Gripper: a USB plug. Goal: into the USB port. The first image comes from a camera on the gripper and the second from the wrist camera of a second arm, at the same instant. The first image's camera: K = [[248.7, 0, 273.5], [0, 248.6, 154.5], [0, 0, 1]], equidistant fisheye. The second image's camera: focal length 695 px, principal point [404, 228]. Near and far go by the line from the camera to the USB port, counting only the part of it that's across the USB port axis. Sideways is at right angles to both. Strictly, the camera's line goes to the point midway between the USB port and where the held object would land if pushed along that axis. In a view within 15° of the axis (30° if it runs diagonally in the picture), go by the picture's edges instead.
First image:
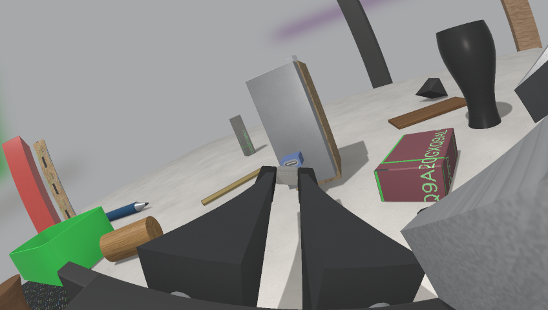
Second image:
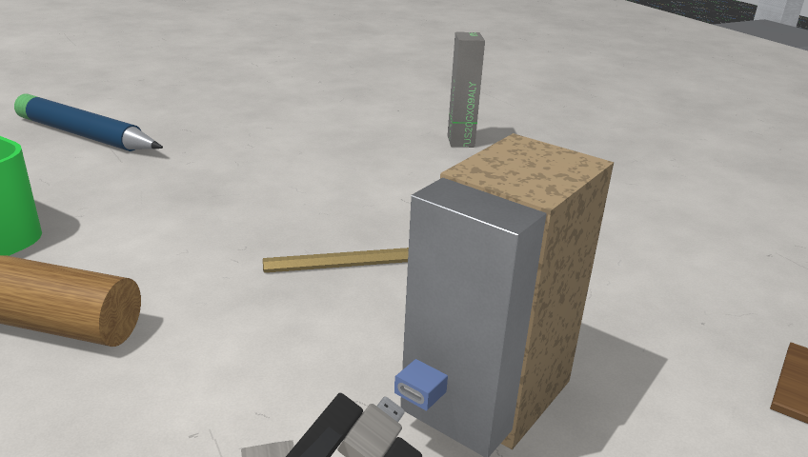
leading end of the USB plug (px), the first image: [287, 167]
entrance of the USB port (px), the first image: [290, 163]
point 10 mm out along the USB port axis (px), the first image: [288, 168]
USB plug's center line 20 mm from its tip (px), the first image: [286, 177]
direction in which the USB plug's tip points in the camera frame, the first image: [0.06, -0.23, 0.97]
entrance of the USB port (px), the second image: [410, 393]
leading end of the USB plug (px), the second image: [394, 404]
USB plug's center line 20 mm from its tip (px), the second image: [363, 447]
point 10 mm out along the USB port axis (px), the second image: [391, 410]
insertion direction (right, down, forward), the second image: [0.60, -0.37, 0.71]
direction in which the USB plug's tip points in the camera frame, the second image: [0.43, -0.42, 0.80]
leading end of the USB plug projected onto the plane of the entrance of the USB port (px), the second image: [409, 391]
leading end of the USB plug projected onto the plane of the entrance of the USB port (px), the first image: [289, 163]
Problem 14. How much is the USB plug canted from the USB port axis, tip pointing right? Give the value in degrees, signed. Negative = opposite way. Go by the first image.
-7
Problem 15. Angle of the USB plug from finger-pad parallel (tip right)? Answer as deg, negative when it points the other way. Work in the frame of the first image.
0
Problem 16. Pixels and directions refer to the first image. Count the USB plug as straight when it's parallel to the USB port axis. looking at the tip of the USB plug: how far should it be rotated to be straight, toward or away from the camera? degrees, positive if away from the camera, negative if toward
-9°
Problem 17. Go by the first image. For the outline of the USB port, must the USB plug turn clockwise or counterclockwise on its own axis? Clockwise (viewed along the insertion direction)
counterclockwise
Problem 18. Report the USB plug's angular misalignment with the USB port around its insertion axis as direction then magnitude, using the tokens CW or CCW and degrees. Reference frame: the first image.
CW 24
